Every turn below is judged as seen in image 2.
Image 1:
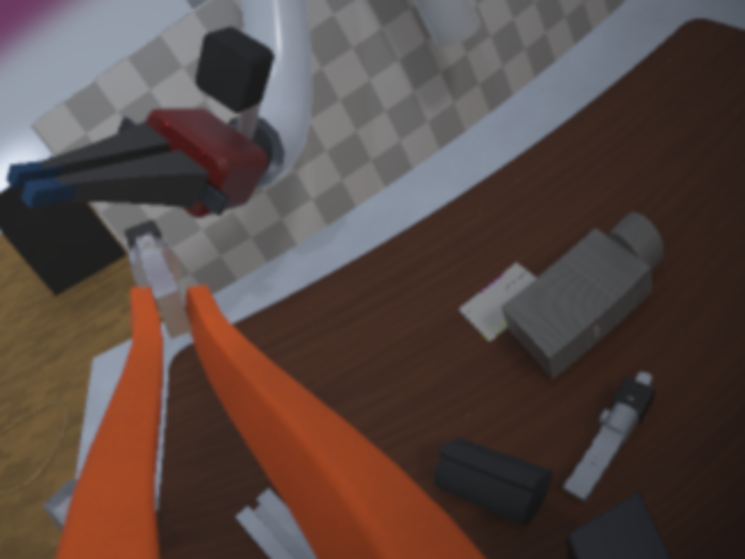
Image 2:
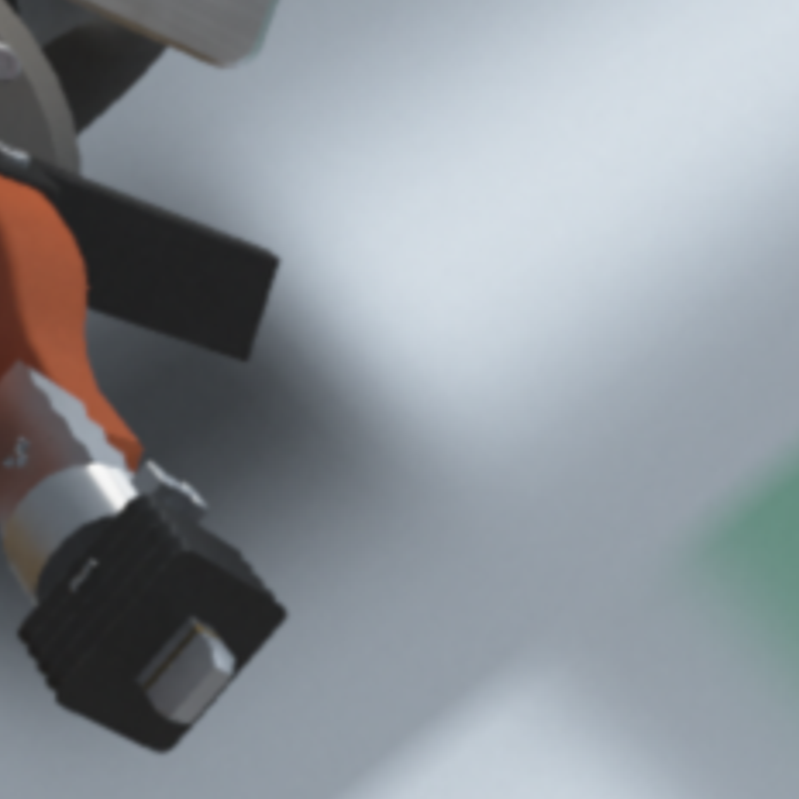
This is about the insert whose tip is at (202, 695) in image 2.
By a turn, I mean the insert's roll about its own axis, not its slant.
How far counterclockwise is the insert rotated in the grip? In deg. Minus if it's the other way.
-20
